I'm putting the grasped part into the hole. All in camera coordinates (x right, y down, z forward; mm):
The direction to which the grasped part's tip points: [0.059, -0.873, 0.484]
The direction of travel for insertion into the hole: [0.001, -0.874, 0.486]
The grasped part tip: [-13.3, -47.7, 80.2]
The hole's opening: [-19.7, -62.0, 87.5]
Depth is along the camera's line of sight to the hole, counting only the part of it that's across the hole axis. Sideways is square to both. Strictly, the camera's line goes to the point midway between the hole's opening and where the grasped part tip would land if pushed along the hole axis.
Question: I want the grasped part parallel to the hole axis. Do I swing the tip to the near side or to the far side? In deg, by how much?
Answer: 1° to the far side
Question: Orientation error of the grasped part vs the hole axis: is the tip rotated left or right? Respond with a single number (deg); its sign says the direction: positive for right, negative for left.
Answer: 3
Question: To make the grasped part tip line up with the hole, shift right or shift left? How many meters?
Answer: 0.0063 m left
